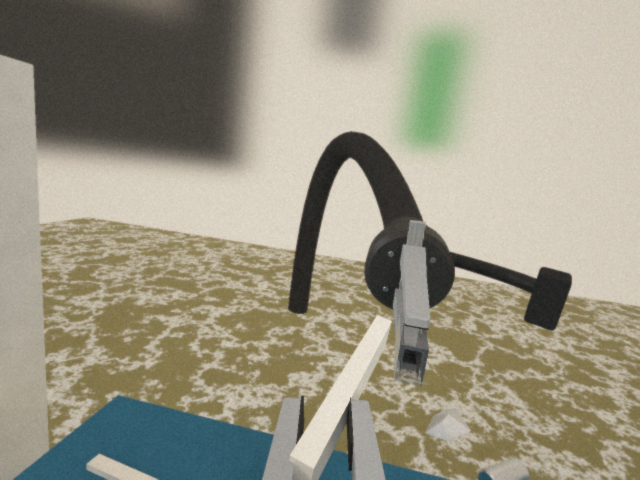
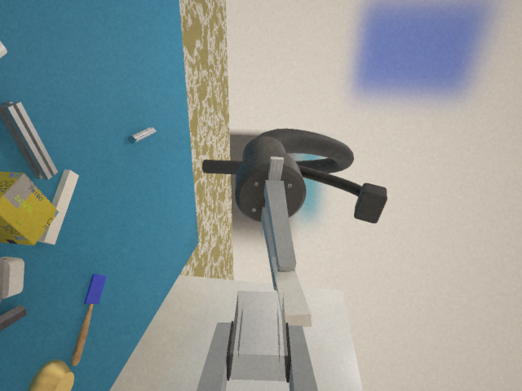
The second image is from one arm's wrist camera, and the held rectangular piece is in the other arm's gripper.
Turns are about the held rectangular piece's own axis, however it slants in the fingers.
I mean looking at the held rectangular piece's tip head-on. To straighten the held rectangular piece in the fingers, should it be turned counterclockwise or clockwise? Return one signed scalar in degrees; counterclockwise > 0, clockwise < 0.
-9
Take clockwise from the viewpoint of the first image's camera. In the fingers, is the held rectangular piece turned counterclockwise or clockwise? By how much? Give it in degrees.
Clockwise, 9 deg
